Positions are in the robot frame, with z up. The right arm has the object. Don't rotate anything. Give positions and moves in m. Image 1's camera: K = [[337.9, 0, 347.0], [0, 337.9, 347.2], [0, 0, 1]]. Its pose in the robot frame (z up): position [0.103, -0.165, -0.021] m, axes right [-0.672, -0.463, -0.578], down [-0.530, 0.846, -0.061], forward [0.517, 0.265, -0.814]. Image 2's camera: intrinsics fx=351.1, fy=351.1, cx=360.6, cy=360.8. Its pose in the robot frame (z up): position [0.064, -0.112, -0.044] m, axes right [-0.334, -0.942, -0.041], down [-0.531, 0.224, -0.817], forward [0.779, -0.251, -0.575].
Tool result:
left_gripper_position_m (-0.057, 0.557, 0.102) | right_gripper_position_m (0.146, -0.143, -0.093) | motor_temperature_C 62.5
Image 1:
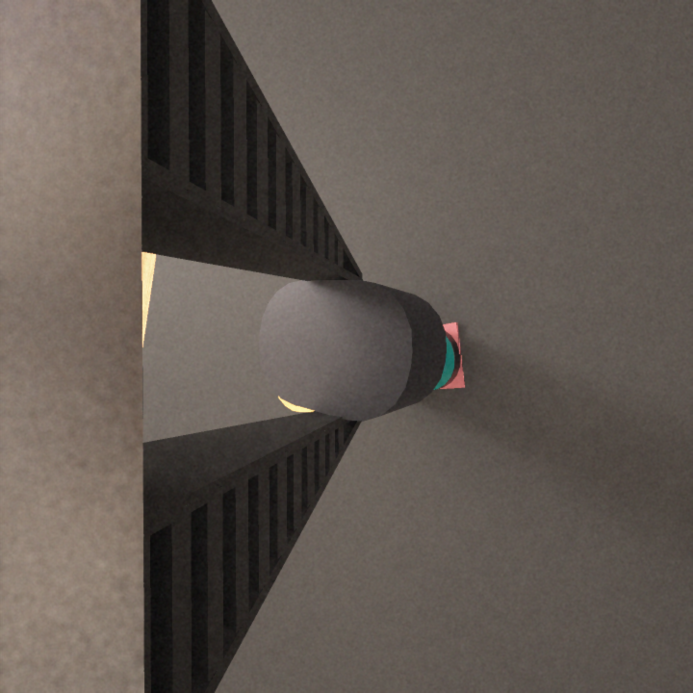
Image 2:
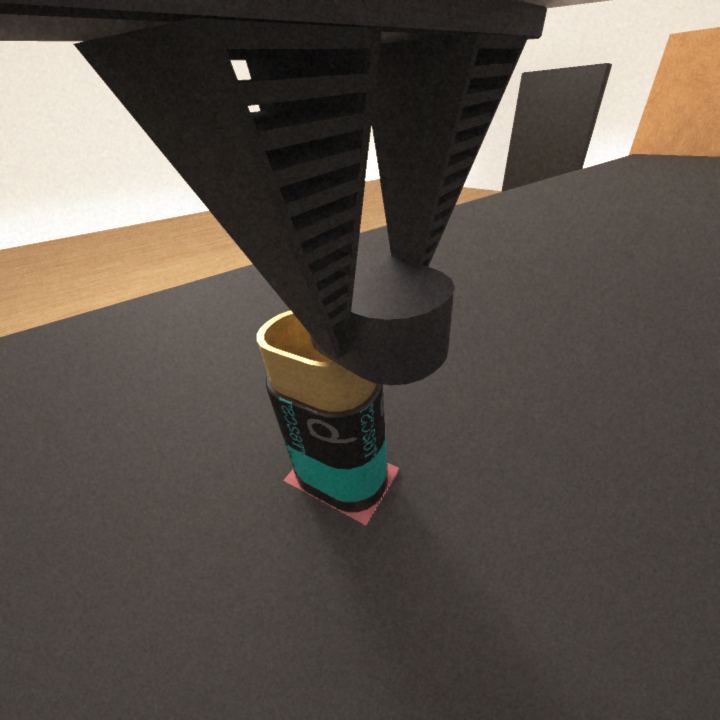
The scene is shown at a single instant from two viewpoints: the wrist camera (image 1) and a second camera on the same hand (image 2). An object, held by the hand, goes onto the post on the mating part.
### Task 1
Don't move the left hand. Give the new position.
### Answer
(-0.057, 0.557, 0.102)
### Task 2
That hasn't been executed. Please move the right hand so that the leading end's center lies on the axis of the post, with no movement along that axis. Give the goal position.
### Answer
(0.158, -0.127, -0.093)
